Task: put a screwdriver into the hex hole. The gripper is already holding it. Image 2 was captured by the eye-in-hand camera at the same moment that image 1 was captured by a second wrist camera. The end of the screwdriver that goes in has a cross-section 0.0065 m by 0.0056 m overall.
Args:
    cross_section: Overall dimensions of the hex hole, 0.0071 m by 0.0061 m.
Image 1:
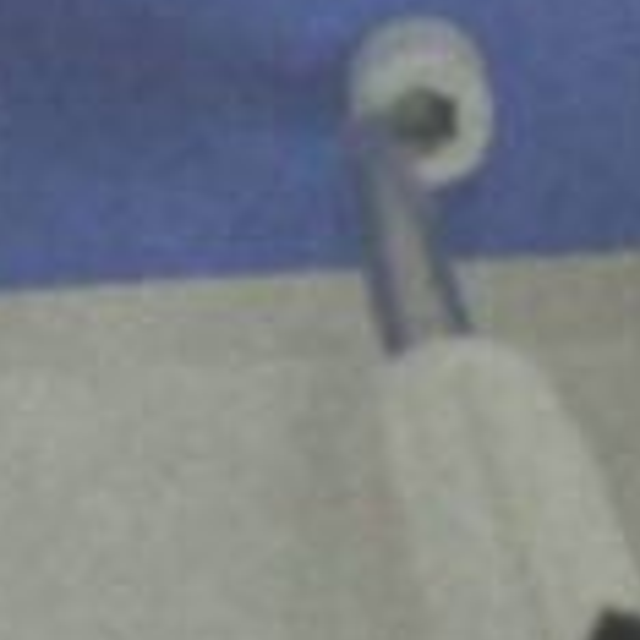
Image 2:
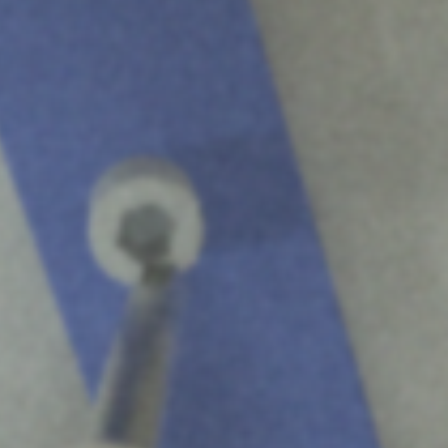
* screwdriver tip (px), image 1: (371, 146)
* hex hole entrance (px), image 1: (421, 122)
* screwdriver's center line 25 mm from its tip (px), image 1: (398, 240)
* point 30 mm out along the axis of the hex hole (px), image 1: (439, 273)
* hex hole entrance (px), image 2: (146, 233)
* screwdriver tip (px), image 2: (160, 286)
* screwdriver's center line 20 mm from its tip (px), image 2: (146, 346)
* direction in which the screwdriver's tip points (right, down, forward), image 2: [0.14, -0.47, 0.87]
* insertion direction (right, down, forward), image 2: [0.02, -0.49, 0.87]
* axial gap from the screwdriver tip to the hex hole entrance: 5.0 mm
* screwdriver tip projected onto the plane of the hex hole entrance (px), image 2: (158, 272)
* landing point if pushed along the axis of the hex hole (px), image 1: (369, 124)
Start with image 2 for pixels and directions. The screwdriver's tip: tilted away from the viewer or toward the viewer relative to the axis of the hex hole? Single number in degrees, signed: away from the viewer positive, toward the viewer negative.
2
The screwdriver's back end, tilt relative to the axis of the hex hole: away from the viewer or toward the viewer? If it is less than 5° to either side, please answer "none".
none
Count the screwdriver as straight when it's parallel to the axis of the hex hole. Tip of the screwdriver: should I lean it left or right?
Left.
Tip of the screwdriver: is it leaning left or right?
Right.
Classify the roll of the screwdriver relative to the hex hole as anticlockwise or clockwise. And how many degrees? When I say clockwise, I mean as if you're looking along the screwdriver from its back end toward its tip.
18° clockwise
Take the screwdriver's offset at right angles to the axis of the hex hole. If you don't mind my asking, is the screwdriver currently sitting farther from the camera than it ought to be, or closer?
farther
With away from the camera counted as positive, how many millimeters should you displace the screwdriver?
-4.4 mm
